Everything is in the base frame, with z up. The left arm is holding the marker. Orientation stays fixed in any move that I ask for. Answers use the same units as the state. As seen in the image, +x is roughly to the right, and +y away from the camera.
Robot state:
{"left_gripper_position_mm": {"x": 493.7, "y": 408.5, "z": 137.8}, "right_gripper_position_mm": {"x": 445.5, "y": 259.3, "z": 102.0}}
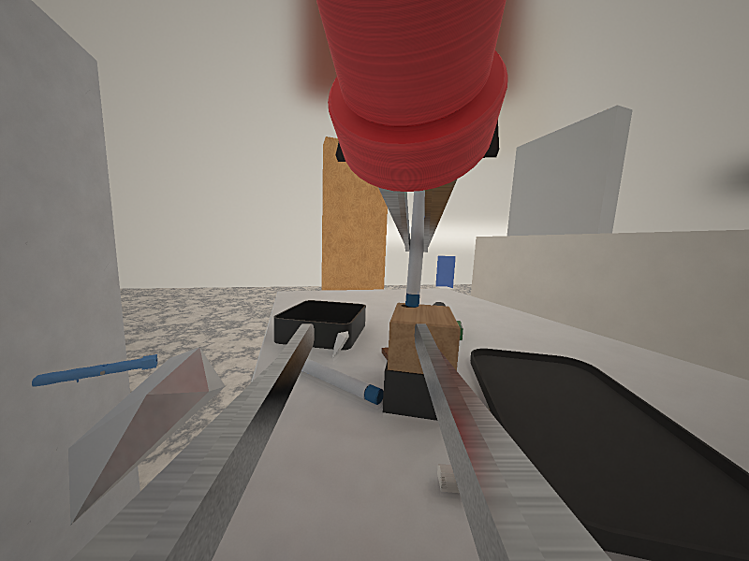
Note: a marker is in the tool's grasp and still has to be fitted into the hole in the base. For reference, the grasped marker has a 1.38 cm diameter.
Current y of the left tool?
408.5 mm
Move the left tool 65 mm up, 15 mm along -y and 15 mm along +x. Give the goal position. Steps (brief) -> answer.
Now at {"x": 493.7, "y": 408.5, "z": 137.8}
Move by {"x": 15.0, "y": -15.0, "z": 65.0}
x: 493.7 + 15.0 = 508.7
y: 408.5 - 15.0 = 393.5
z: 137.8 + 65.0 = 202.8
Final answer: {"x": 508.7, "y": 393.5, "z": 202.8}
